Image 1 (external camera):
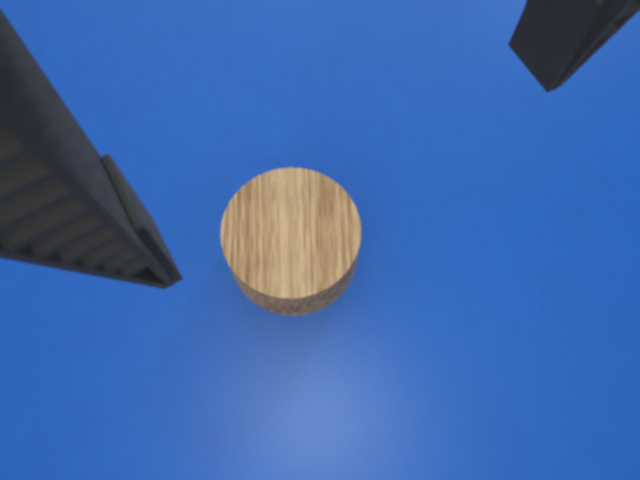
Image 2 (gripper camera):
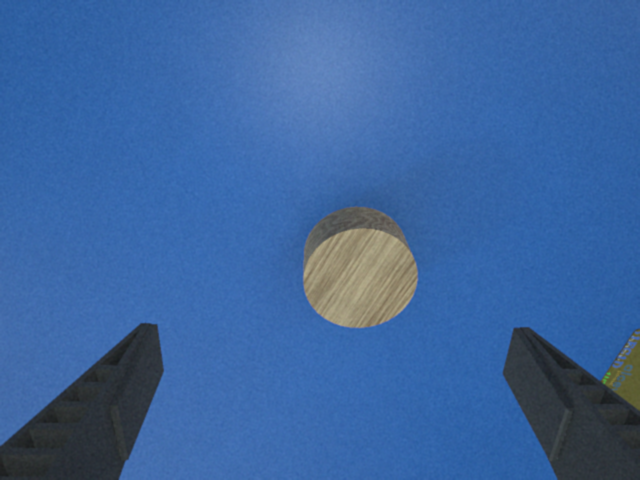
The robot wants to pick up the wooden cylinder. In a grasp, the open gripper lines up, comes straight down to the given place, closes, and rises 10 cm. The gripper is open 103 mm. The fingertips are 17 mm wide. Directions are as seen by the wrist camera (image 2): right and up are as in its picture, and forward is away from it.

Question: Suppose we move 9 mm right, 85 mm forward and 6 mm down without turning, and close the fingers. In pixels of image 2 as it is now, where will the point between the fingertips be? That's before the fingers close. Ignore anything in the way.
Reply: (349, 320)

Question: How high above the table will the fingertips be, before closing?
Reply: 16 mm

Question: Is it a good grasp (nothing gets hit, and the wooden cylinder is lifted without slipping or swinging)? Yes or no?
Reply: No
